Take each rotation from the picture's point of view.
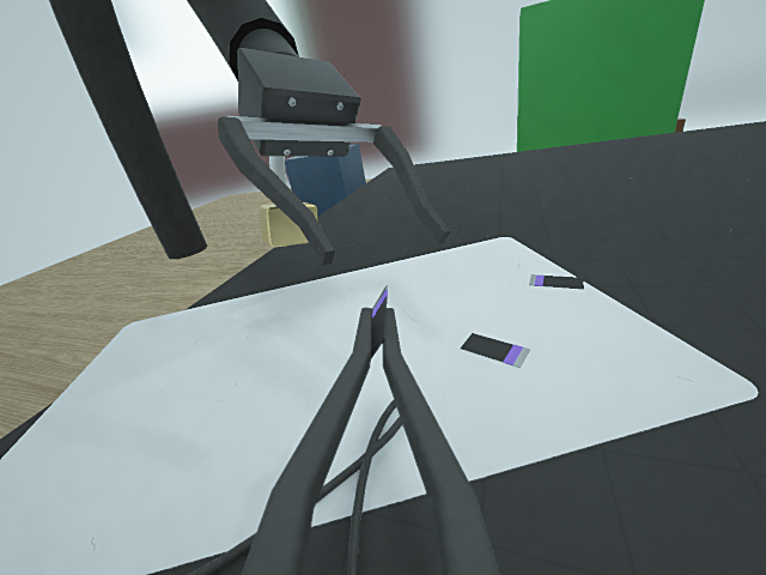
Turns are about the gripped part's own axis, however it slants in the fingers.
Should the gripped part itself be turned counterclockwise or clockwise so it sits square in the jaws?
counterclockwise
